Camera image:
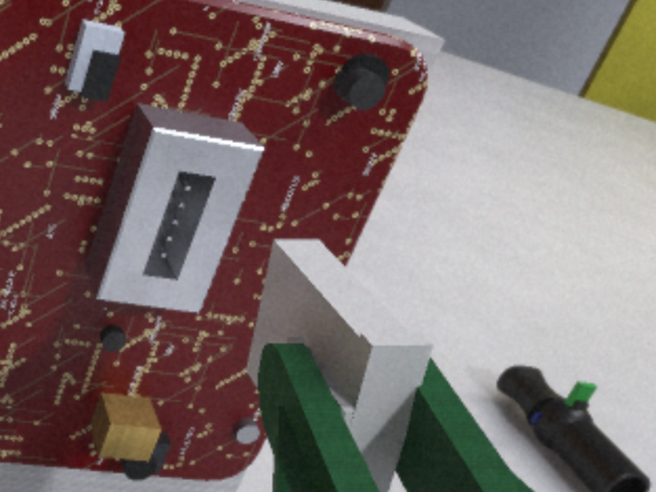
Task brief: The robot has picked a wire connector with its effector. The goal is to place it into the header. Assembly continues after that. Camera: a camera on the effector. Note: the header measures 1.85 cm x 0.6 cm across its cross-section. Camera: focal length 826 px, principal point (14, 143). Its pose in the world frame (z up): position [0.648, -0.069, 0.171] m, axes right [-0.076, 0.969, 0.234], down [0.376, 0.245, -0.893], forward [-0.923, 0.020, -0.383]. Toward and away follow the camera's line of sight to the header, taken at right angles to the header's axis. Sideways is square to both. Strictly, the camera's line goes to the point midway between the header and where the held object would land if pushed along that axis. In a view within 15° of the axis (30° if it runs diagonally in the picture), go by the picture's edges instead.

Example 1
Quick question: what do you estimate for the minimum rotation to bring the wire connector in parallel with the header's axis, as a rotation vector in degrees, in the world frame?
[-1, 3, 0]
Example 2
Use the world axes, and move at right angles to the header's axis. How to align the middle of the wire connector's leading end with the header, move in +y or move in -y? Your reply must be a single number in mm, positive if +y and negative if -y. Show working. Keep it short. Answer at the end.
Move right ≈ -5.9 mm, along [-0.14, 0.68, 0.72]
Move away from the camera ≈ 2.9 mm, along [-0.14, 0.71, -0.69]
y: -5.9 × 0.68 + 2.9 × 0.71 = -2.0 mm
Final answer: -2.0
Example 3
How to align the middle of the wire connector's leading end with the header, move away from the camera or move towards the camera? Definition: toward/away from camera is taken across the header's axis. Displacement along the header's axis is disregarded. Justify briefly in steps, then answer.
Leading end at (280, 305), header at (178, 227)
Gap along the axis ≈ 28.3 mm
Pushed straight in, it lands at (203, 193)
Its miss has a component of 16.1 px towards the camera
Scale that way ≈ 5.52 px/mm
Offset = 16.1 / 5.52 = 2.9 mm
Final answer: away
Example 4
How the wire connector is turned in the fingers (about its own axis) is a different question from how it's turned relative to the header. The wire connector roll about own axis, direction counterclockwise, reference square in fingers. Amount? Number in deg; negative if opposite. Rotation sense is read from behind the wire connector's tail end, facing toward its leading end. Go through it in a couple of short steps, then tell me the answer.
Across its leading end, its midline runs from (258, 305) to (301, 305)
Square in the fingers, that would run from (258, 307) to (302, 303)
So it's rolled about 4° clockwise
Final answer: -4
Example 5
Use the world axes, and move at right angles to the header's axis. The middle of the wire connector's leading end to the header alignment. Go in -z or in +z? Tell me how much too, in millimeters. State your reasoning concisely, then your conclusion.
Move right ≈ -5.9 mm, along [-0.14, 0.68, 0.72]
Move away from the camera ≈ 2.9 mm, along [-0.14, 0.71, -0.69]
z: -5.9 × 0.72 + 2.9 × -0.69 = -6.2 mm
Final answer: -z, 6.2 mm
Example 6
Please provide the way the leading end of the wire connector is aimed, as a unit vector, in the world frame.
[-0.98, -0.20, -0.06]
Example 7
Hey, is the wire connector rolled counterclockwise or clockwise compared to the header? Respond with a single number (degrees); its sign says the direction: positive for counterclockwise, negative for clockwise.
9
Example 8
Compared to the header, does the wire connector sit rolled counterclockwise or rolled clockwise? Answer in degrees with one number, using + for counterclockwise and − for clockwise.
9
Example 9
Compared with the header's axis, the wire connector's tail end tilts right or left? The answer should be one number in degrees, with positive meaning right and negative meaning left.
2
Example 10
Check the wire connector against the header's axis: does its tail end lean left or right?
right
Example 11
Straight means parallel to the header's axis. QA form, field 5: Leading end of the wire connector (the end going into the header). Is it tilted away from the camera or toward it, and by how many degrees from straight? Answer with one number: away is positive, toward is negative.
2°
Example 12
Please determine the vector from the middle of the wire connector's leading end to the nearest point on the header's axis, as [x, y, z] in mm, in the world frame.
[0.4, -1.9, -6.3]
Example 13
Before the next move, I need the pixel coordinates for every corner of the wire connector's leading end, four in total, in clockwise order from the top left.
(272, 238), (317, 238), (287, 367), (245, 368)
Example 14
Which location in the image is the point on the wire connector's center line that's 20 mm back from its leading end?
(368, 418)
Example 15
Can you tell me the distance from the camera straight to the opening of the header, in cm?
12.9 cm
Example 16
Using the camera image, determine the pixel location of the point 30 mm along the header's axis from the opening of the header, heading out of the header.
(252, 354)
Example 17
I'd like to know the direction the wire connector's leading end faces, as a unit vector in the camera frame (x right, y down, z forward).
[-0.13, -0.37, 0.92]
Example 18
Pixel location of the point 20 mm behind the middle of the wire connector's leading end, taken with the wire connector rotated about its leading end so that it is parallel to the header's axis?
(363, 427)
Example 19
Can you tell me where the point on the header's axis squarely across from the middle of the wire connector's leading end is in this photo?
(247, 345)
